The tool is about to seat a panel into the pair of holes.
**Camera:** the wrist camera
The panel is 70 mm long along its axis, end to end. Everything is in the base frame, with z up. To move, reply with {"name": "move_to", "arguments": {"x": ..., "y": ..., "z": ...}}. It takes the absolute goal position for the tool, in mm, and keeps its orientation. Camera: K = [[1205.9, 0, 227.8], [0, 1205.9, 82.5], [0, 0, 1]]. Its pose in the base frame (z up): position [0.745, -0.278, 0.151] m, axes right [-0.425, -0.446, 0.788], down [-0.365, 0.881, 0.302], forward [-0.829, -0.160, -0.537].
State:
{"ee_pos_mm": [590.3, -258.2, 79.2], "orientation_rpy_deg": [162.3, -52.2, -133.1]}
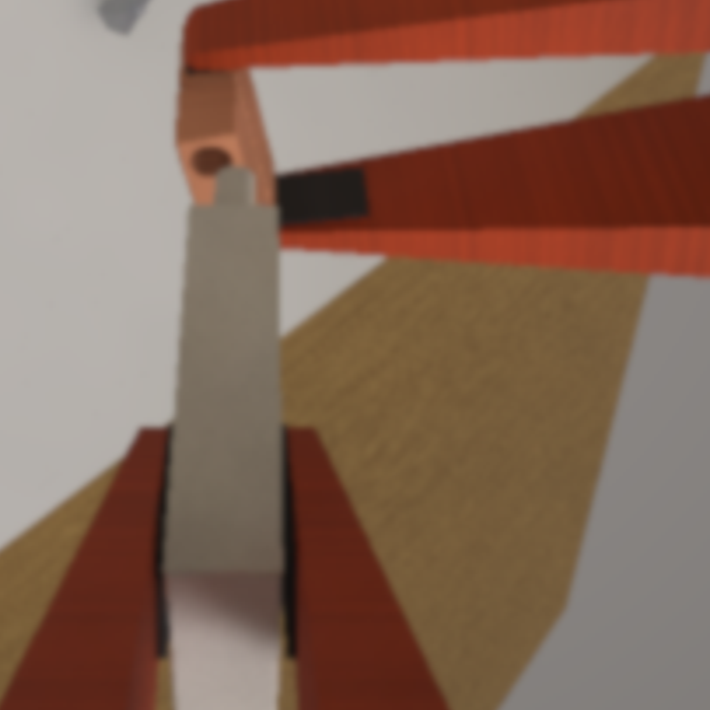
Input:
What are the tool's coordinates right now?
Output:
[590.3, -258.2, 79.2]
